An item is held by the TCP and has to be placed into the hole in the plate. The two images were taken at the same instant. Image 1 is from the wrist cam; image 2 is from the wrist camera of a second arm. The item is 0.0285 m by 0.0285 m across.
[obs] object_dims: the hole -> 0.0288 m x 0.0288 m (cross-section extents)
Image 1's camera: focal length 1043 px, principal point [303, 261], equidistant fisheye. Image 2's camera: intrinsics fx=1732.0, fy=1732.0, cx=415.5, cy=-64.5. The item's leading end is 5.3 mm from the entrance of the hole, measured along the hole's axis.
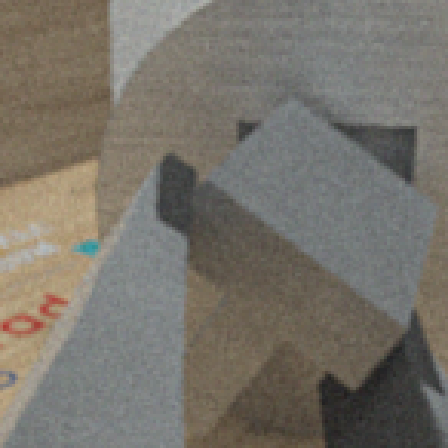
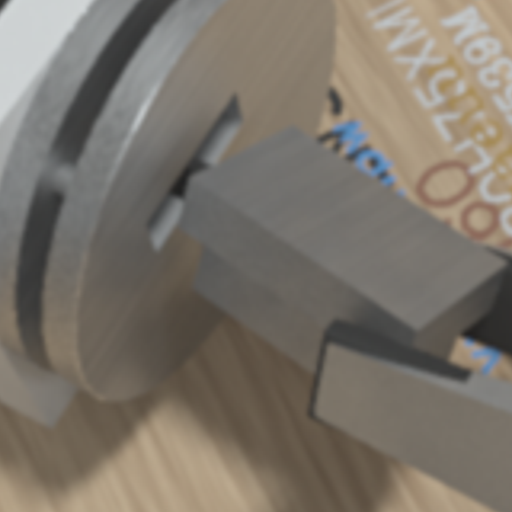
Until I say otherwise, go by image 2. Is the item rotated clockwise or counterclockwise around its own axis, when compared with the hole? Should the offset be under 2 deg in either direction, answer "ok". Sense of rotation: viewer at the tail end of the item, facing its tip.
clockwise
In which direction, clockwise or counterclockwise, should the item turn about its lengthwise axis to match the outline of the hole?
counterclockwise
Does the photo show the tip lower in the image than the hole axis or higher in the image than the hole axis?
lower
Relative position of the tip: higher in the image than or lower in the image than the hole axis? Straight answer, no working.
lower
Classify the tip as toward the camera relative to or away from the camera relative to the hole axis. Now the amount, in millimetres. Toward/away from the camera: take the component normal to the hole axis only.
0.5 mm toward
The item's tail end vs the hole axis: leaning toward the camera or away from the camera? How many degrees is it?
5 deg toward
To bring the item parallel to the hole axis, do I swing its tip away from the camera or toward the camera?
toward
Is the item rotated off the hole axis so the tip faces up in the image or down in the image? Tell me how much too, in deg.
8 deg up
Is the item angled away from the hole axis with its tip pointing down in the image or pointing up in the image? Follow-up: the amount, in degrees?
8 deg up
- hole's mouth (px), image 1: [324, 207]
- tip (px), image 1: [312, 219]
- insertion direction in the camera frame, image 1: [0.04, -0.38, 0.93]
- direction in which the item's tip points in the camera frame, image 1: [0.19, -0.34, 0.92]
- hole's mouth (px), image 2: [204, 195]
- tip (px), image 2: [224, 215]
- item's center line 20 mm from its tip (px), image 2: [312, 275]
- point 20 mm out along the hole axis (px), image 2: [301, 240]
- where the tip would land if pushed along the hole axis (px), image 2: [199, 203]
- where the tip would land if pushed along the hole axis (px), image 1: [313, 208]
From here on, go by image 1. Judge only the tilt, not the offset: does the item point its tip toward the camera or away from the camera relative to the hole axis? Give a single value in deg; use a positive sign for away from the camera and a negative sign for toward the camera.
1
